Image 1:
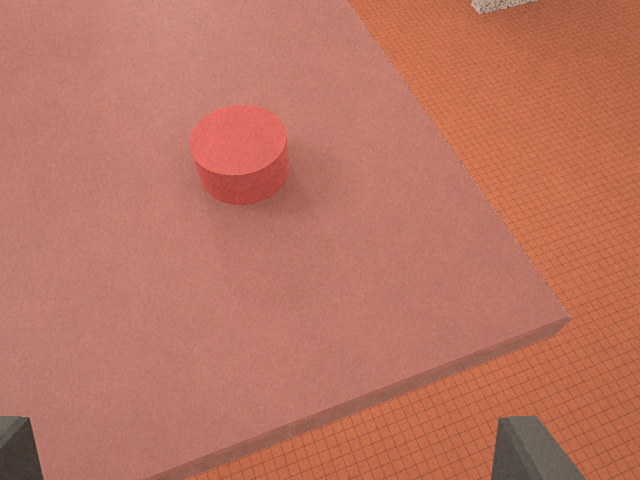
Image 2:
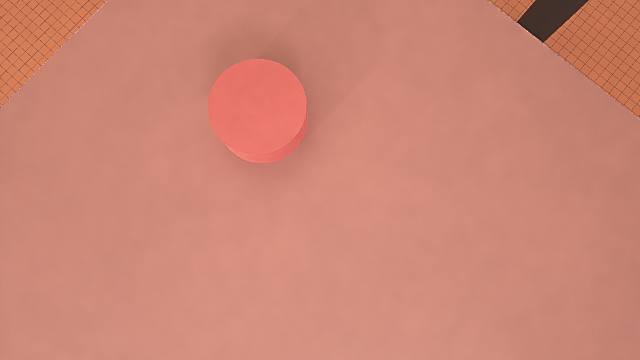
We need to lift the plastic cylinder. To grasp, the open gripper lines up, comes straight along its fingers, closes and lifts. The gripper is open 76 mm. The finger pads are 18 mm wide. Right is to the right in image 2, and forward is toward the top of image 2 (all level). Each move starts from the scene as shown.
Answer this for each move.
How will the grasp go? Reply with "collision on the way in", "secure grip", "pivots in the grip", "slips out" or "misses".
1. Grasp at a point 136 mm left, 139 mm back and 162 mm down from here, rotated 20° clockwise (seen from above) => slips out
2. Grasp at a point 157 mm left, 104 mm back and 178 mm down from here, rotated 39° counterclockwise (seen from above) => collision on the way in
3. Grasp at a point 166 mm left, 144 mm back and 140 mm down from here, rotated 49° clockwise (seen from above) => secure grip
